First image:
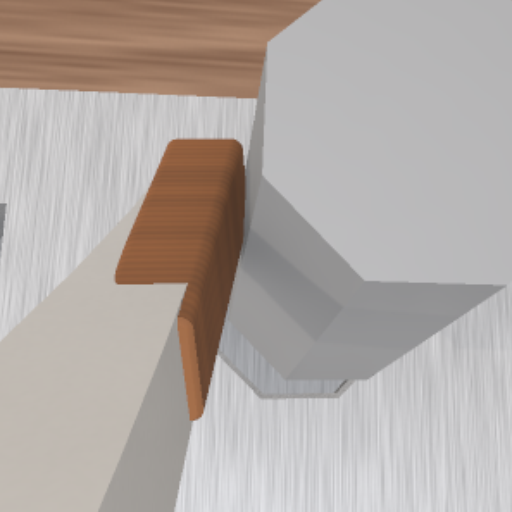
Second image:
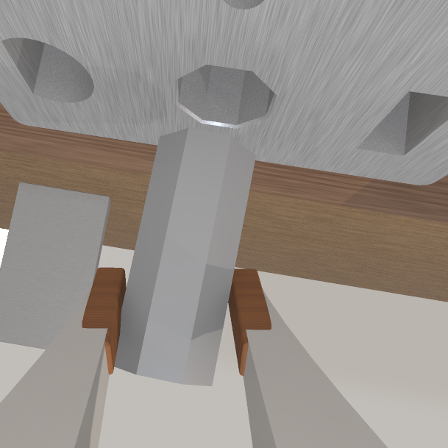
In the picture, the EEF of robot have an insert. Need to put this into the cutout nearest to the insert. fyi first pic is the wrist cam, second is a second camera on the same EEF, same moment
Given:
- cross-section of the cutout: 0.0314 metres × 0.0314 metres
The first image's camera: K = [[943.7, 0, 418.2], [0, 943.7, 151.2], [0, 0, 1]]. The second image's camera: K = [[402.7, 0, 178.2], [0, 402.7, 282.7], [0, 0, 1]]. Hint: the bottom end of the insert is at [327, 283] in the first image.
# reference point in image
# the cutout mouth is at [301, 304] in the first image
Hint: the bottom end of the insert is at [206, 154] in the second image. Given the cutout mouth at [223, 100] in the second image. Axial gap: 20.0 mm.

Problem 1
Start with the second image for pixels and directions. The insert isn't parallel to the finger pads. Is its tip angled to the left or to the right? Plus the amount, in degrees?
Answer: right, 11°
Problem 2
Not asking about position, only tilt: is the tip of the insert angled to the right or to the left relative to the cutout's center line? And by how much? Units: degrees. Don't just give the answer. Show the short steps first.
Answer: Tip at [206, 154]
50 mm back along its center line: [176, 301]
If it were straight, that would be at [181, 302]
The difference has a component of 6.0 px to the left
At about 3.15 px/mm, that's 6.0 / 3.15 = 1.9 mm
Its rear end leans asin(1.9 / 50) = 2° that way, so its tip points to the right
Answer: right, 2°
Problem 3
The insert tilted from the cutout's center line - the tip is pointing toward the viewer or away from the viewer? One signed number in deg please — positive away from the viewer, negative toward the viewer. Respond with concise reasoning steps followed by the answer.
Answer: If it were straight, the insert would be seen about 64° from end-on
It's seen about 66° from end-on
Its rear end leans 66 - 64 = 2° away from the viewer, so its tip points toward the viewer
Answer: -2
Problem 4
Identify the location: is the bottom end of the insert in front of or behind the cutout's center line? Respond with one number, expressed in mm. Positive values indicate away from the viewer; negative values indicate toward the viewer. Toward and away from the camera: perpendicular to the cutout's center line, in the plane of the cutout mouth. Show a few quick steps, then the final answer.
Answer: Tip at [206, 154], cutout at [223, 100]
Gap along the axis ≈ 20.0 mm
Pushed straight in, it lands at [215, 99]
Its miss has a component of 0.3 px away from the viewer
Scale that way ≈ 1.75 px/mm
Offset = 0.3 / 1.75 = 0.2 mm
Answer: 0.2
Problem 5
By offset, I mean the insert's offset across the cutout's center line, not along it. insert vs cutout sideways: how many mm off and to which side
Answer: 2.8 mm, left
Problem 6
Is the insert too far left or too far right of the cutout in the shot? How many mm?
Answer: Left, 2.8 mm
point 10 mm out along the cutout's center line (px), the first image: [305, 294]
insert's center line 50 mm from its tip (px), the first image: [386, 191]
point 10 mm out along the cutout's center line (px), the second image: [219, 127]
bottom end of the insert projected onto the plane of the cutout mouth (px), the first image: [316, 304]
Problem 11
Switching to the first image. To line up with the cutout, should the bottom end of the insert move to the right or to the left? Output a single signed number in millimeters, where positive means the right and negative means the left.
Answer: -2.8
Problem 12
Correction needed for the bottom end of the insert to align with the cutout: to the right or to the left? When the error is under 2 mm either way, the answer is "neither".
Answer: left
